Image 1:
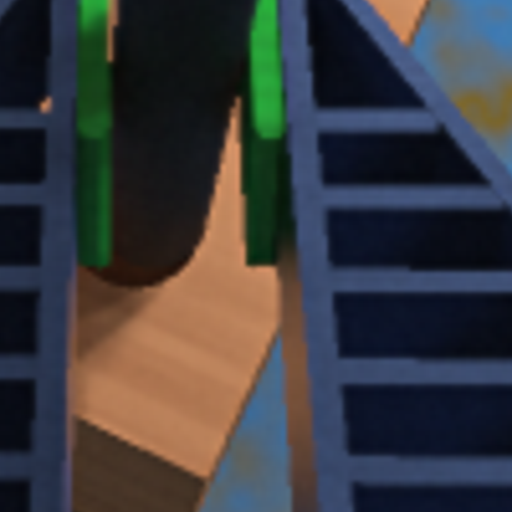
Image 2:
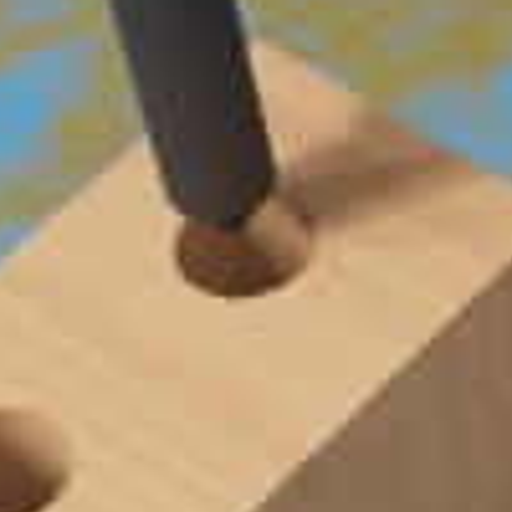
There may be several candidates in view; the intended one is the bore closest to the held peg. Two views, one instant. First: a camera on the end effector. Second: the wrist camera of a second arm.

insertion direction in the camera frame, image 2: [0.01, 0.63, 0.78]
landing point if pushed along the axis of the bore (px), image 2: (234, 229)
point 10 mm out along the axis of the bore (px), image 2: (222, 154)
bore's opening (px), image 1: (134, 222)
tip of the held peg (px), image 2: (232, 223)

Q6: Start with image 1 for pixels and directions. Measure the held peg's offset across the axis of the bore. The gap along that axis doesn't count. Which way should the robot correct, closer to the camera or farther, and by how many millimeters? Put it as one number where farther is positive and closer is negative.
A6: +1 mm

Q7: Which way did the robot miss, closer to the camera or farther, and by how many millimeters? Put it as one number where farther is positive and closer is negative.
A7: -1 mm
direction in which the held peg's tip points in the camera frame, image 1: [0.00, 0.37, 0.93]
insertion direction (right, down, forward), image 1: [0.00, 0.37, 0.93]

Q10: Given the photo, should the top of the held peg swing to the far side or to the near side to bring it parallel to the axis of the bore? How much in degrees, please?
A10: 0.0°
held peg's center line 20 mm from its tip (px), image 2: (183, 39)
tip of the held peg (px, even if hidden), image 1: (151, 234)
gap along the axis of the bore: 1 mm
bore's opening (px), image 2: (245, 243)
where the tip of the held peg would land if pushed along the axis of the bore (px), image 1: (150, 236)
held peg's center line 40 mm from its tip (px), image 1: (176, 63)
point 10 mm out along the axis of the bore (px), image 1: (138, 186)

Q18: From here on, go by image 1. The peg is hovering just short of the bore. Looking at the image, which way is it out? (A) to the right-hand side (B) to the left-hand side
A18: A

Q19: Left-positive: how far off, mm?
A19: -1 mm
